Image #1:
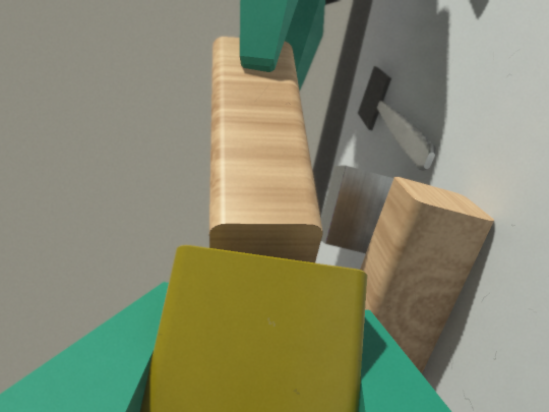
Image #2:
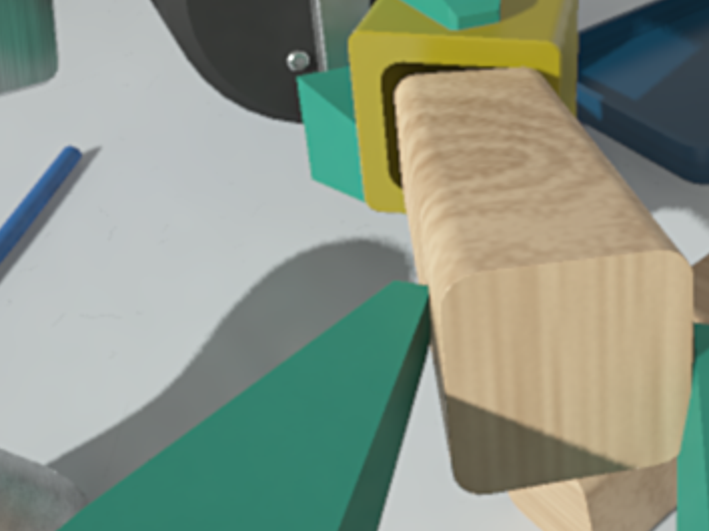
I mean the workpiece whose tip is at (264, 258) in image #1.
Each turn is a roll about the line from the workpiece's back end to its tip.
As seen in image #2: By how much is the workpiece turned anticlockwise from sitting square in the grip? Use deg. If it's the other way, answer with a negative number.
9.1
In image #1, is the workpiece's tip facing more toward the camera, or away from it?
Toward
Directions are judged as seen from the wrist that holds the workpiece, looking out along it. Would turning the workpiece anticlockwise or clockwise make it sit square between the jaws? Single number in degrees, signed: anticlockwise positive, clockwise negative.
-9.1
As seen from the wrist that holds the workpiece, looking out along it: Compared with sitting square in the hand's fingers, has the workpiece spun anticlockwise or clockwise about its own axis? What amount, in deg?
Anticlockwise, 9.1°
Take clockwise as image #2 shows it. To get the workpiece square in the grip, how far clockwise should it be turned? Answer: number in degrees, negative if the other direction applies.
9.1
